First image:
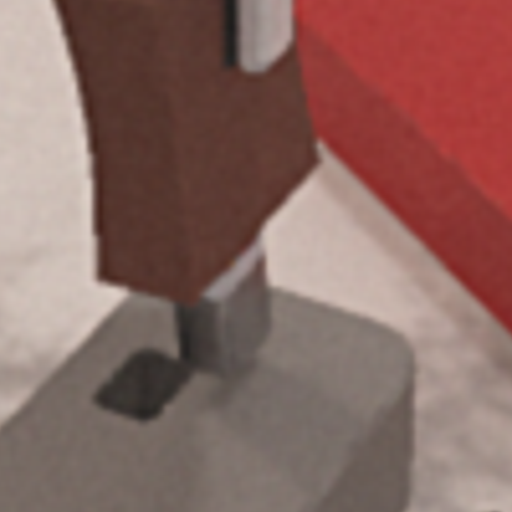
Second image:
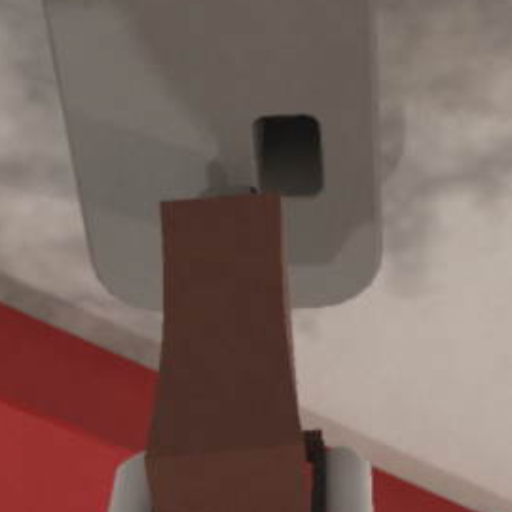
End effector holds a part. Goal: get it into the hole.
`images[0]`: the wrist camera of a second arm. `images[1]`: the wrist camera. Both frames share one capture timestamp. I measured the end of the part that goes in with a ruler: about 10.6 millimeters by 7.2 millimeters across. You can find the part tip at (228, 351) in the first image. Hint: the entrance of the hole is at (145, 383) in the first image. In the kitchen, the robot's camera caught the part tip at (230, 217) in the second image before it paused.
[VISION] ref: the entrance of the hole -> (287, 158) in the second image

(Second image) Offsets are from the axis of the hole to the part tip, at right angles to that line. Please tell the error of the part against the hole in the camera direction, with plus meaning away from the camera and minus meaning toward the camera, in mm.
+7.4 mm
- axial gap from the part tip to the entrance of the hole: 2.6 mm
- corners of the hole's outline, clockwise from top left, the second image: (250, 117), (318, 115), (323, 196), (258, 199)
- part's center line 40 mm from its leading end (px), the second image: (237, 465)
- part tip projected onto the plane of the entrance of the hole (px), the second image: (232, 205)
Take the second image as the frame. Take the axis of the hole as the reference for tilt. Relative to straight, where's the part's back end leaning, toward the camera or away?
It's leaning toward the camera.
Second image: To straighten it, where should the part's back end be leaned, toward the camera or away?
It should be leaned away from the camera.
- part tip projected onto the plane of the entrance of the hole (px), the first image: (228, 370)
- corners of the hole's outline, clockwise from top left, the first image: (140, 344), (200, 365), (149, 423), (88, 401)
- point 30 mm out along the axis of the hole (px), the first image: (136, 160)
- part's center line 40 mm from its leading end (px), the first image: (188, 41)
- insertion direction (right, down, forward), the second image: [0.01, -0.54, 0.84]
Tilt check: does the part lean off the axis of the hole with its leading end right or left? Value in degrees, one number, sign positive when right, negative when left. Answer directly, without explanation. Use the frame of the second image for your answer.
-5
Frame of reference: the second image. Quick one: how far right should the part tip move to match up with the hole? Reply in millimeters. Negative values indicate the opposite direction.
+6.0
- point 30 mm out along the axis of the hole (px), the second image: (276, 324)
